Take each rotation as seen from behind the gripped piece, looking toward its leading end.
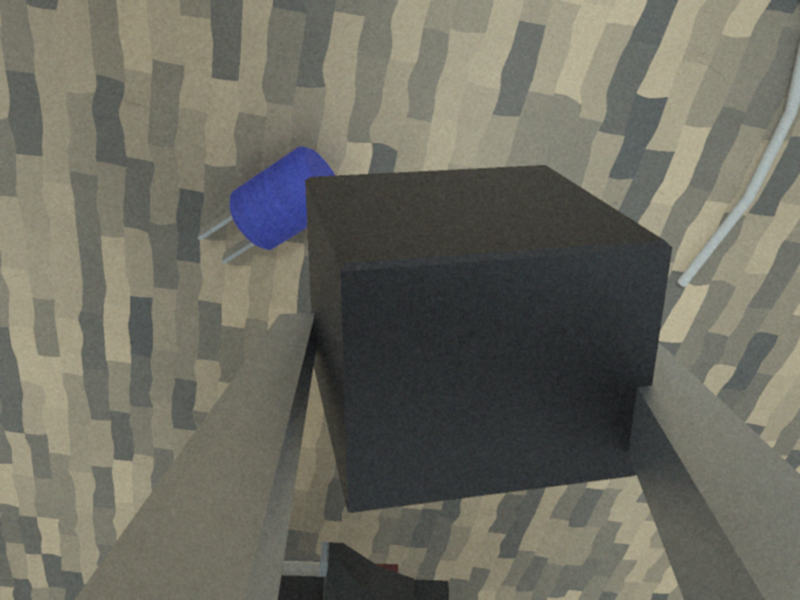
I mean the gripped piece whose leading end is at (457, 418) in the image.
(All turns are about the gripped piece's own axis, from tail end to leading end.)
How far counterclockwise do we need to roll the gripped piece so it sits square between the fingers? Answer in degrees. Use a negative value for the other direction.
-11.6
